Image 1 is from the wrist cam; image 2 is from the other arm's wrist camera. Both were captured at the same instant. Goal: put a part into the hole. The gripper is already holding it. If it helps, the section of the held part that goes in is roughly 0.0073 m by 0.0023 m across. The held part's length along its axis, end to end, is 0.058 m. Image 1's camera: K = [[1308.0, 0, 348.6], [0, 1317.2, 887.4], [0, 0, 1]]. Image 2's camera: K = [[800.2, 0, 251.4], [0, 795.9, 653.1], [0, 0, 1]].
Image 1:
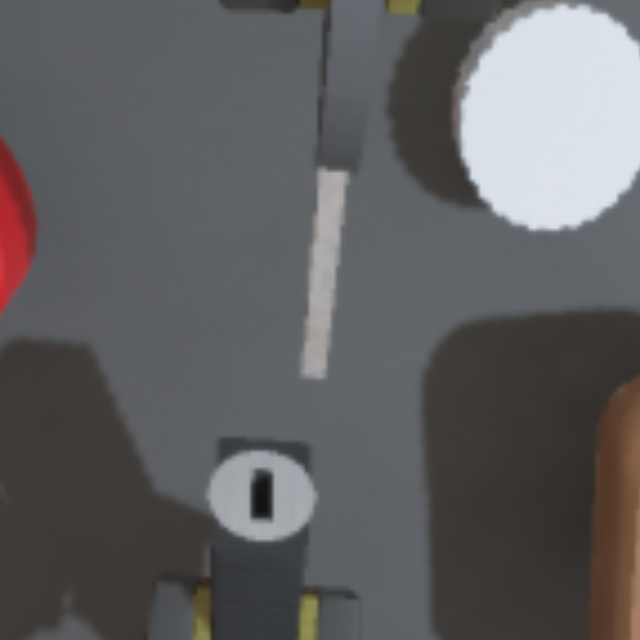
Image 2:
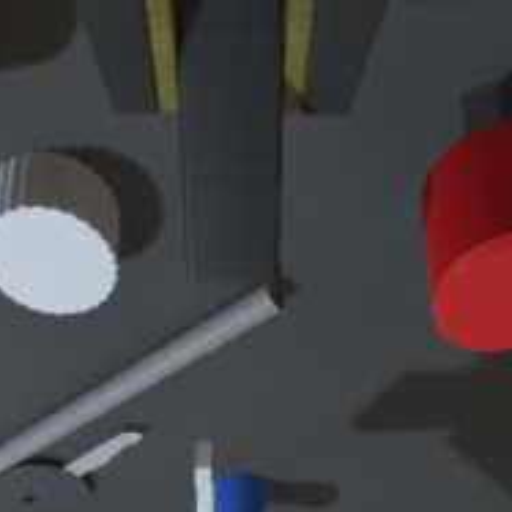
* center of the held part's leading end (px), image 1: (312, 368)
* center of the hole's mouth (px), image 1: (262, 495)
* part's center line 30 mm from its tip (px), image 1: (336, 120)
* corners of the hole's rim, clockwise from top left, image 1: (252, 468), (274, 470), (271, 522), (249, 520)
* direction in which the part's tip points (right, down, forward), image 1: [-0.10, 0.34, 0.94]
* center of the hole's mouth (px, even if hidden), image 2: (233, 267)
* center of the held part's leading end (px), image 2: (203, 440)
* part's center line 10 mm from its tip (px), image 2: (205, 499)
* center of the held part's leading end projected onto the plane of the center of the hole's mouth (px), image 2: (197, 269)
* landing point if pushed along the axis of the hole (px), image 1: (299, 506)
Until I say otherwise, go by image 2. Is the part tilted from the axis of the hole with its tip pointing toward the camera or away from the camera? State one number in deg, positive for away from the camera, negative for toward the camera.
0
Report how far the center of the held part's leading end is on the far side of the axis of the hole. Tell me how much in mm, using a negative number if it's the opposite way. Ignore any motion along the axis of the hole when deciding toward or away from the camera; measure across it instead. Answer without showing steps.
-1
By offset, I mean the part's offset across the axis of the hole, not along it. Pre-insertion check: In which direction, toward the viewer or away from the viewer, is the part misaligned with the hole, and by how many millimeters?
Toward the viewer, 1 mm
